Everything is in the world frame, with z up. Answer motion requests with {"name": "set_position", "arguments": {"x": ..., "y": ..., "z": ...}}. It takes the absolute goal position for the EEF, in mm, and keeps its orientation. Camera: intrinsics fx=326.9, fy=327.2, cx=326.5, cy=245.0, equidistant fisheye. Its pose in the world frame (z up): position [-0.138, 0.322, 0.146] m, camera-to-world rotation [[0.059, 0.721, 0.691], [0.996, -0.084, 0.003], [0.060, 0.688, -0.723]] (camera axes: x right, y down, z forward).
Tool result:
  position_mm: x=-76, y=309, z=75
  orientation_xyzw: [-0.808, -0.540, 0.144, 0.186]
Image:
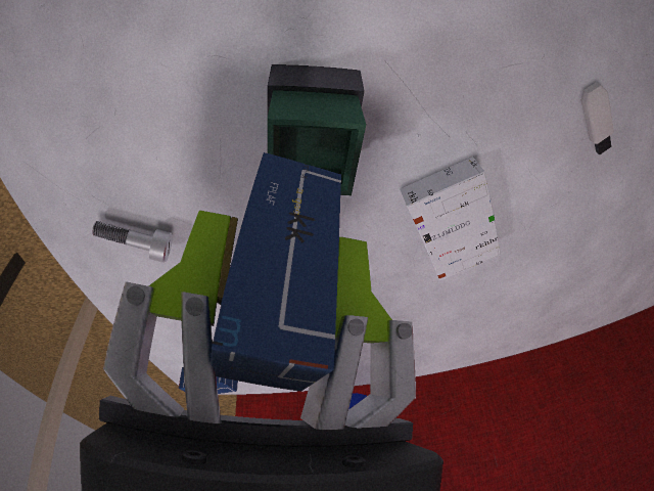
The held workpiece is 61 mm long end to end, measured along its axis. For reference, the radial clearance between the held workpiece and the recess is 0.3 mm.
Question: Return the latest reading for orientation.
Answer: [-0.808, -0.540, 0.144, 0.186]
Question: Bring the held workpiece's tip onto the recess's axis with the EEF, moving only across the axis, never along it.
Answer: {"name": "set_position", "arguments": {"x": -75, "y": 316, "z": 75}}
